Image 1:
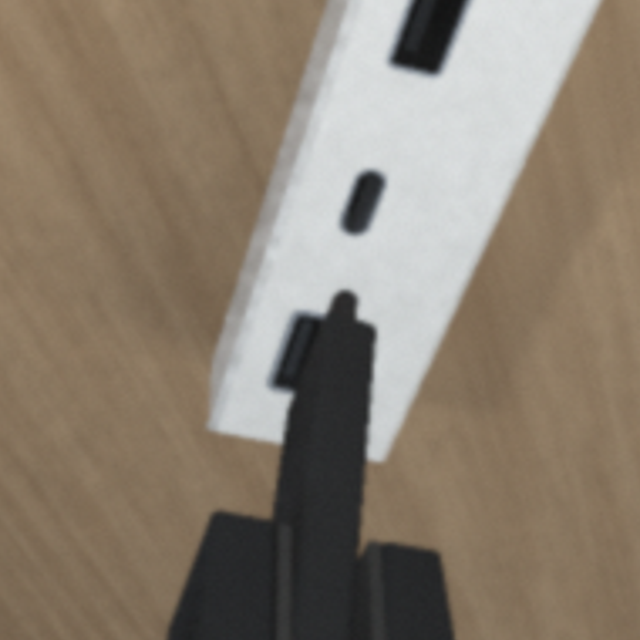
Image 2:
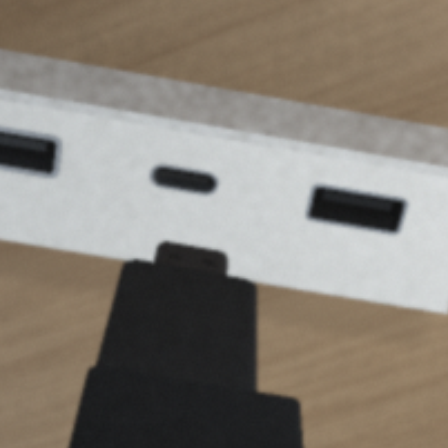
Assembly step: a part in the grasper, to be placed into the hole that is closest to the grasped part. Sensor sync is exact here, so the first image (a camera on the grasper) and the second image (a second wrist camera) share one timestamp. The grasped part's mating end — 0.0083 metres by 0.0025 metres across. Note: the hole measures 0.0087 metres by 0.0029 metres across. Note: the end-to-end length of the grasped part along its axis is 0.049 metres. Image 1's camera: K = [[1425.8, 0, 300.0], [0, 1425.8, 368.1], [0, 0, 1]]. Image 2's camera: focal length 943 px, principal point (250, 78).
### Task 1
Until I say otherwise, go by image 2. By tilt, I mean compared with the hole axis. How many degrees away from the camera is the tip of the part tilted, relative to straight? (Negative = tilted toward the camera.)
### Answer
5°
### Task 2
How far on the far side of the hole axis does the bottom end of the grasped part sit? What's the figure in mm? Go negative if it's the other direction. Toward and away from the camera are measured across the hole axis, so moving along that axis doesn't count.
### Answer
-3.9
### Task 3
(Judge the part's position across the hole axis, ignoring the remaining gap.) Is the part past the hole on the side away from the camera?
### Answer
No
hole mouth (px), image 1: (362, 203)
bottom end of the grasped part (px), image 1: (336, 319)
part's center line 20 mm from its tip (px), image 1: (319, 470)
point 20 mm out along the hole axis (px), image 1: (367, 327)
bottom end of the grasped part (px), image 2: (192, 254)
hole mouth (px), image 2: (184, 179)
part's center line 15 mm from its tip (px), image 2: (182, 331)
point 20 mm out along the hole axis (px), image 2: (168, 266)
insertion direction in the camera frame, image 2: [0.03, -0.41, 0.91]
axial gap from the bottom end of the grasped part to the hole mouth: 22.4 mm
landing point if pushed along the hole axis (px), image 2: (206, 157)
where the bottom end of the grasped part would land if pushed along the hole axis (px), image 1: (333, 178)
